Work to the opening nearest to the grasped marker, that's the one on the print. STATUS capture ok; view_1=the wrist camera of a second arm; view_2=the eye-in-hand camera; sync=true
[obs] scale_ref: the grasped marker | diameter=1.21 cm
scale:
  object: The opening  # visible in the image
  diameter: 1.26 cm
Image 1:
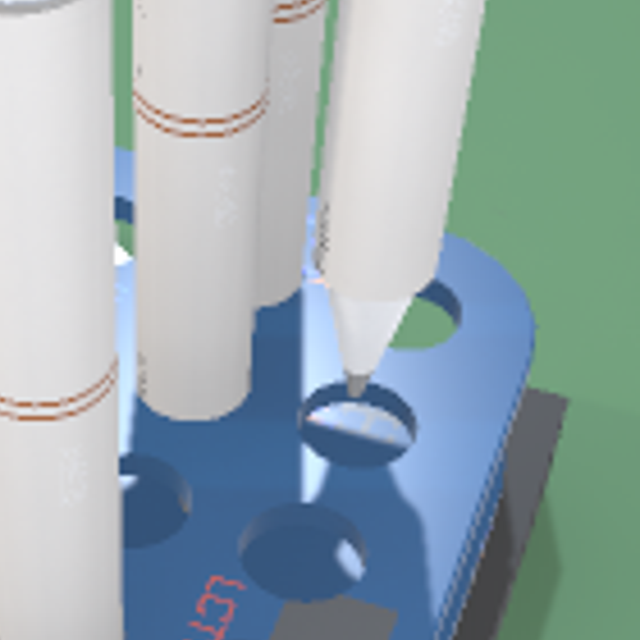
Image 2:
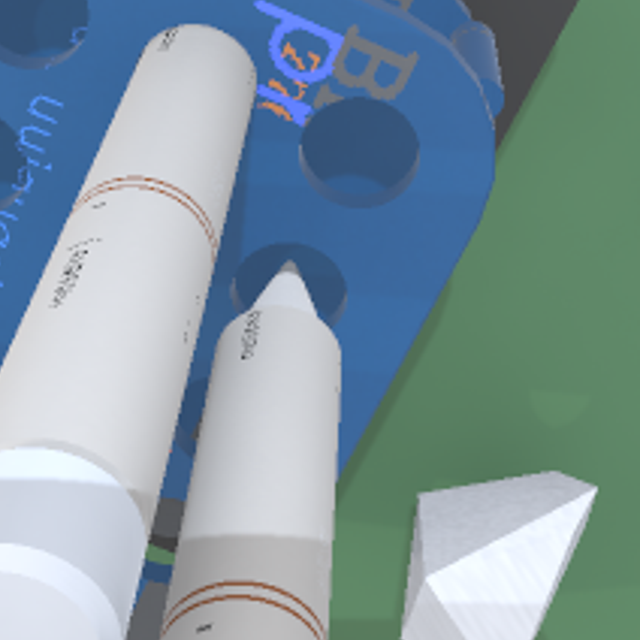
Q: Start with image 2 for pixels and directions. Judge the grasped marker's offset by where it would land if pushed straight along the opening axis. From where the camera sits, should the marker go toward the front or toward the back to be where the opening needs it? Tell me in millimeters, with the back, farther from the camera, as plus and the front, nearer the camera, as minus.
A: +3.7 mm

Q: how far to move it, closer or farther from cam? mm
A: farther, 3.7 mm
